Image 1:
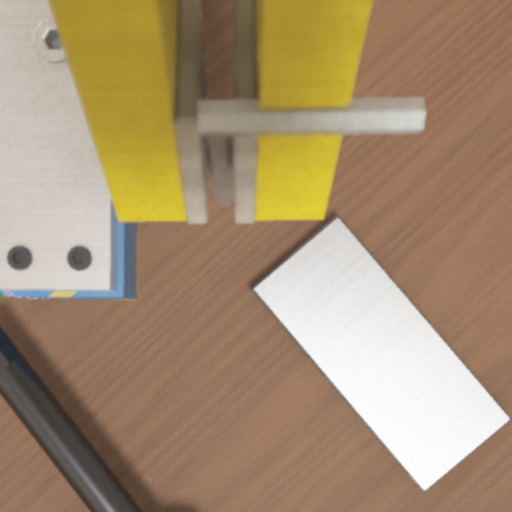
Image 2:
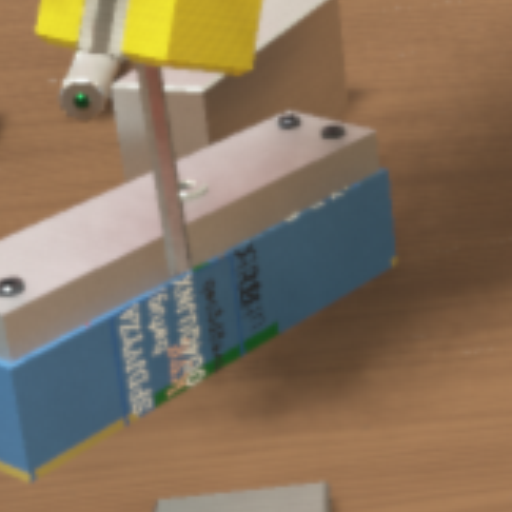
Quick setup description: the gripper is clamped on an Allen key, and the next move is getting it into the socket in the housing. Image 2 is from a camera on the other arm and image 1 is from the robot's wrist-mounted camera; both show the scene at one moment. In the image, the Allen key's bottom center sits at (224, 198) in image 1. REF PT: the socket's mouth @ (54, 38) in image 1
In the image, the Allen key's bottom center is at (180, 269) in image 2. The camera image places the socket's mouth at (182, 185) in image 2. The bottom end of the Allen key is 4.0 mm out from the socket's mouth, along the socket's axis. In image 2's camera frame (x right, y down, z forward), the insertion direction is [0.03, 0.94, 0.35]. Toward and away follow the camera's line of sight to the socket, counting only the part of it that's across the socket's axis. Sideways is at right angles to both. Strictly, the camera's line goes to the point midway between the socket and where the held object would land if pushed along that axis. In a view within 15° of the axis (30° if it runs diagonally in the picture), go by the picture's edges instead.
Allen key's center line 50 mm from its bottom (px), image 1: (217, 129)
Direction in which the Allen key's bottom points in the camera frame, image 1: [0.03, -0.04, 1.00]
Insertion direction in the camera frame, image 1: [0.03, -0.01, 1.00]
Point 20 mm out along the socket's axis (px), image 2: (167, 72)
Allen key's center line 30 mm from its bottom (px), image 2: (149, 73)
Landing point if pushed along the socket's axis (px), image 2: (184, 294)
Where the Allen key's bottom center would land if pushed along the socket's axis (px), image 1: (225, 201)

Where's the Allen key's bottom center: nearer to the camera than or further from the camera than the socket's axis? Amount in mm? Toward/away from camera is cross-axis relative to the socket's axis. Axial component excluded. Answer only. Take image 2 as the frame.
Nearer, 41.8 mm

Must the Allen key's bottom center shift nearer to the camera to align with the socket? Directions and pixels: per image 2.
No

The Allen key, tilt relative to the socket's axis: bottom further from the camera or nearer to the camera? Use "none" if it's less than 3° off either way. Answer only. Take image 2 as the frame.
none
